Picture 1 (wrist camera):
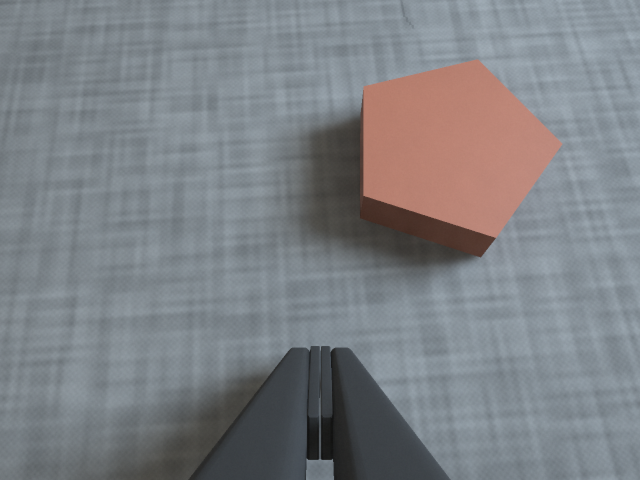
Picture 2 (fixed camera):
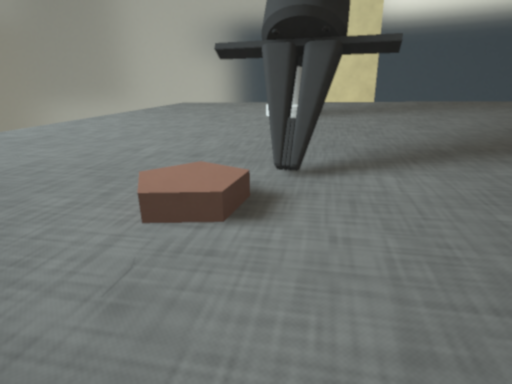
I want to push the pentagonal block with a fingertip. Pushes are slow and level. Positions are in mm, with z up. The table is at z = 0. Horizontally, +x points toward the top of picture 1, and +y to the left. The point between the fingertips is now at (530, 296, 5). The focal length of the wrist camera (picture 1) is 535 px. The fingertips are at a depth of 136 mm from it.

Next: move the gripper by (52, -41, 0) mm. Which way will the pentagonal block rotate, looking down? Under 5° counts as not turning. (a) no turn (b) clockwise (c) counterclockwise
c
